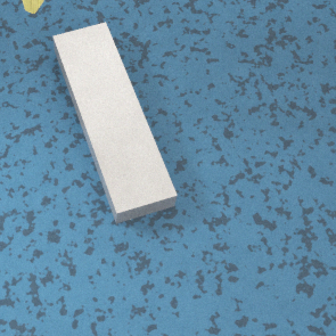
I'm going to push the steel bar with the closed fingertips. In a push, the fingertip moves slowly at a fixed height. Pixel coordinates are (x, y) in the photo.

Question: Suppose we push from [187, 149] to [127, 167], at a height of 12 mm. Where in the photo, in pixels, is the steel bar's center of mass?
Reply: [110, 117]

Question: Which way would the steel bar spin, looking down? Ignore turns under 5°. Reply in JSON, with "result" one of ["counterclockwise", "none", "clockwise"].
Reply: {"result": "clockwise"}
